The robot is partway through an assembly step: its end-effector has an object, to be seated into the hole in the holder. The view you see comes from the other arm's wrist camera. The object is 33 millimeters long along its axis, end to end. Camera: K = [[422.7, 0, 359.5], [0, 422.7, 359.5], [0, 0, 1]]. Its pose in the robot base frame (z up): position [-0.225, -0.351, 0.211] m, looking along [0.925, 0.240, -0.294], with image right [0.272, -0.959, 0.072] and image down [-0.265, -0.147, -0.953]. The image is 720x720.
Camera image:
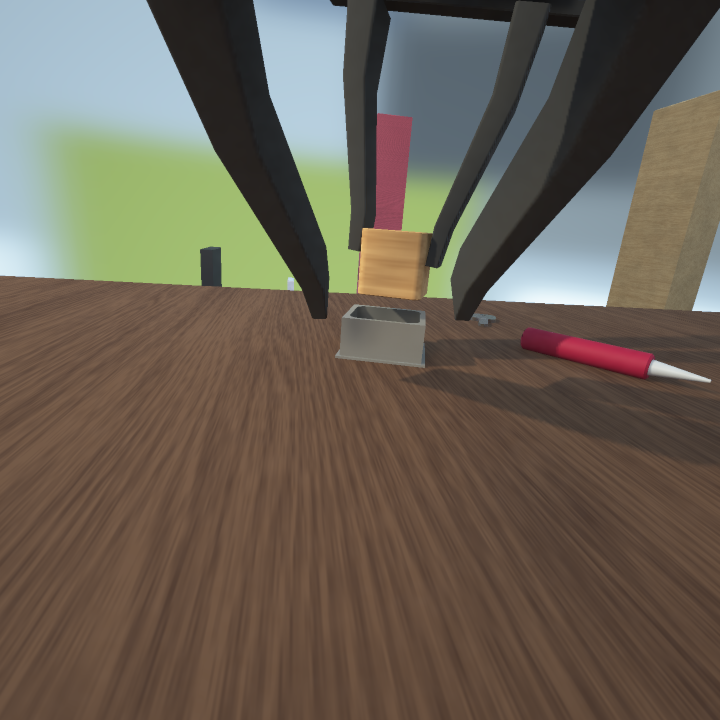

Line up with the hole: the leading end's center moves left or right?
Left
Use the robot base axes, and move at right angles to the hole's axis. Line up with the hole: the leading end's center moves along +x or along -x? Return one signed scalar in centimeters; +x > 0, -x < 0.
-0.6
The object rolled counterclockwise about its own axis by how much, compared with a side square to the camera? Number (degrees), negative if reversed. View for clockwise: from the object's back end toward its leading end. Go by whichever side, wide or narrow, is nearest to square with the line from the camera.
-11
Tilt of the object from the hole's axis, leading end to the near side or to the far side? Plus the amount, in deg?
0°
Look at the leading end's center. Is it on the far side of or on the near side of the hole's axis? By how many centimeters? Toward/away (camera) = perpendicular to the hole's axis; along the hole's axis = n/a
Hard to tell from this view: somewhere between 0.1 cm to the near side and 1.2 cm to the far side. I'd look again from closer, or from another side.
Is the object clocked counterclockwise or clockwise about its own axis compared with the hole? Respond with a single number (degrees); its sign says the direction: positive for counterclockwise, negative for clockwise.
-8
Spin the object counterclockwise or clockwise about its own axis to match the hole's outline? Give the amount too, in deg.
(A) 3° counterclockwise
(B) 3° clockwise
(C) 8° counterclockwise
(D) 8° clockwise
C
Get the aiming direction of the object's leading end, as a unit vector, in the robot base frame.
[0.00, 0.00, -1.00]
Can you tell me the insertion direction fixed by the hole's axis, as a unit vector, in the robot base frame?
[0.00, 0.00, -1.00]
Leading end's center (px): (393, 293)
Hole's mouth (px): (386, 314)
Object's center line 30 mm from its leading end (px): (399, 236)
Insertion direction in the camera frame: [-0.07, 0.95, 0.29]
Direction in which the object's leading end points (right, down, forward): [-0.07, 0.95, 0.29]
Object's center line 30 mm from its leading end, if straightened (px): (399, 236)
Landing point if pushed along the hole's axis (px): (391, 312)
